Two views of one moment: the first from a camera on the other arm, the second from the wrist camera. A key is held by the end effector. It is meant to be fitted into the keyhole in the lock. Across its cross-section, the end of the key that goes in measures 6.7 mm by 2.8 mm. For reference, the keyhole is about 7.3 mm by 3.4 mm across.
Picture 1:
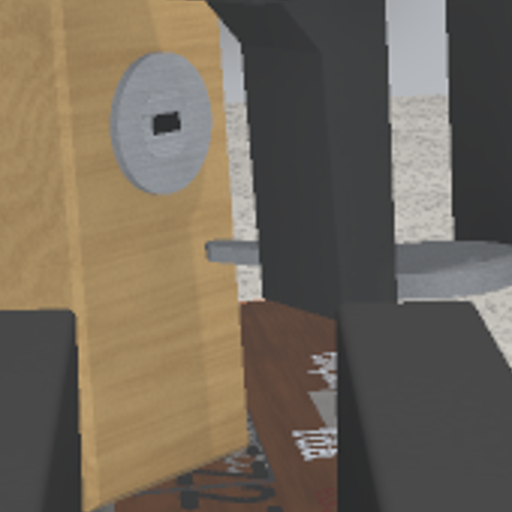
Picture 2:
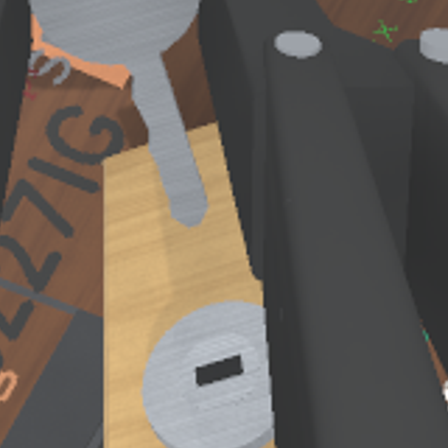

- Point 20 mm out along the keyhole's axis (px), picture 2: (176, 265)
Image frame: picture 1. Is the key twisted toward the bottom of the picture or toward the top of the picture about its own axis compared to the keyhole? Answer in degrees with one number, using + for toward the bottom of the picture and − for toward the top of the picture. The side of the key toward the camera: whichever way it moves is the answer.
0
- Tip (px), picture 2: (193, 220)
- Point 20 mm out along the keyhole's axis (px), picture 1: (256, 124)
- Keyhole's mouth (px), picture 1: (166, 123)
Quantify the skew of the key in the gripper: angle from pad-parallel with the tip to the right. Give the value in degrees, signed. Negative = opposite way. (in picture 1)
-16
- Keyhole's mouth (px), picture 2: (219, 370)
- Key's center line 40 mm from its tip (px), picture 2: (126, 18)
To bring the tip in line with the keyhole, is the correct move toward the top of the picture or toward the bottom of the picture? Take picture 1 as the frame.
Up
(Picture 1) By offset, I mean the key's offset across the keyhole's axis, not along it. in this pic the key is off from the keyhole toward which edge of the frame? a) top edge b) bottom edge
b
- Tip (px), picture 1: (209, 249)
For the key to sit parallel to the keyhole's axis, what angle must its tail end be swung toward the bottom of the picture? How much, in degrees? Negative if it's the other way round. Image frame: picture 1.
0
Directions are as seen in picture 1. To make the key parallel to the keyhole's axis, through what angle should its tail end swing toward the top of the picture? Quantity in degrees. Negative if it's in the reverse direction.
0
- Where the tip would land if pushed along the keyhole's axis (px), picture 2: (209, 261)
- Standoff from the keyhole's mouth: 8.9 mm
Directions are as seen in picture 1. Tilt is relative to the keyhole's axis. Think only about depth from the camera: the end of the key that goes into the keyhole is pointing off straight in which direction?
Away from the camera
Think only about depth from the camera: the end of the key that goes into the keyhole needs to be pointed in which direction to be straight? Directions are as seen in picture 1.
Toward the camera
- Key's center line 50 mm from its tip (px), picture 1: (448, 270)
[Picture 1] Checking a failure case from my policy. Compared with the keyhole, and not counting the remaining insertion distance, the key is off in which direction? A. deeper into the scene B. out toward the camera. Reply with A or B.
A
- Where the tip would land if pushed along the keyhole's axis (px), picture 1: (170, 246)
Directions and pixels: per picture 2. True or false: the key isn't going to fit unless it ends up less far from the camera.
True
